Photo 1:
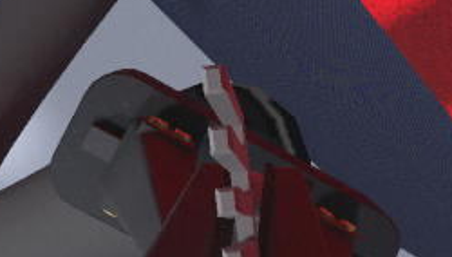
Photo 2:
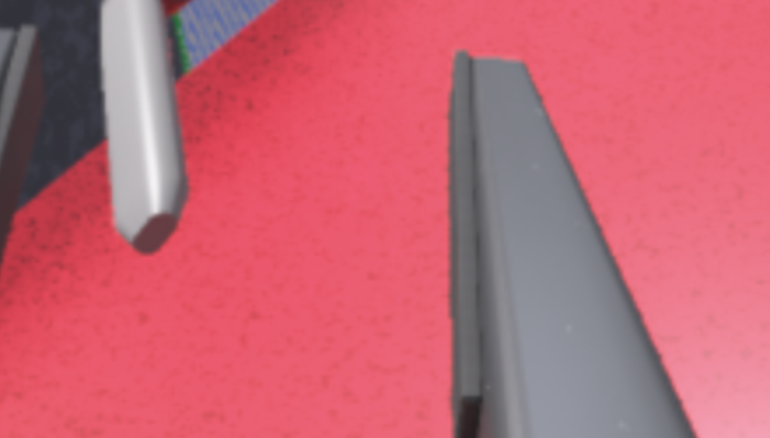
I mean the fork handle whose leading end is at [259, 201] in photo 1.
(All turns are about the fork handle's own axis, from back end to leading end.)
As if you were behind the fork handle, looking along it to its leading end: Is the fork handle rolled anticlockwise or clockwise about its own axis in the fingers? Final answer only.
anticlockwise

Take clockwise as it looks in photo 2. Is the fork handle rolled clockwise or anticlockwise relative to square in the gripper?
clockwise

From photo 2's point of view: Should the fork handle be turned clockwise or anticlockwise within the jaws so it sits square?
anticlockwise
